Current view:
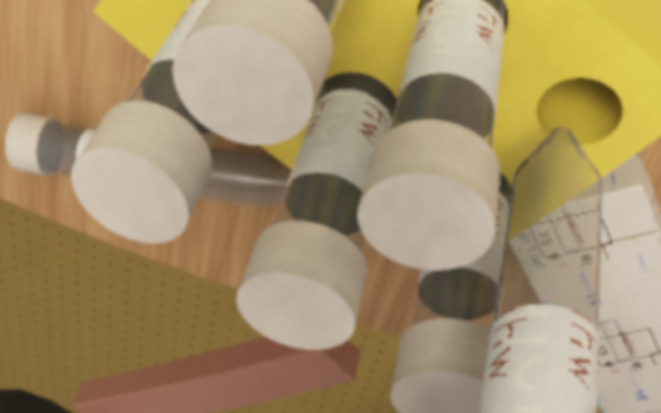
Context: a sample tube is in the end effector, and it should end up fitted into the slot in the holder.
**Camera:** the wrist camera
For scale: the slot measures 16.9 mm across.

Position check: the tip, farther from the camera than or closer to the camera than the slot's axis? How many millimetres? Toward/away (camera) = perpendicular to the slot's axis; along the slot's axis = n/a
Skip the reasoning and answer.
2.2 mm closer
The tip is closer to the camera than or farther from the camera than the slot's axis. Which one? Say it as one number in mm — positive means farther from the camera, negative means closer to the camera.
-2.2
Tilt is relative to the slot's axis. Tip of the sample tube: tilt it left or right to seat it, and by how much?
Left by 3°
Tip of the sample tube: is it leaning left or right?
Right.
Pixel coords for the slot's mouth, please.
[579, 112]
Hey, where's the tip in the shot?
[561, 134]
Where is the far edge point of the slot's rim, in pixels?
[580, 145]
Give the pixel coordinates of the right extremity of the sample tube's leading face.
[572, 134]
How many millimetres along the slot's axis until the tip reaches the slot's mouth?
9.5 mm
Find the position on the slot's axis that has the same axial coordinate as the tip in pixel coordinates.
[580, 143]
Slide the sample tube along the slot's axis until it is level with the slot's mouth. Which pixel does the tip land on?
[561, 103]
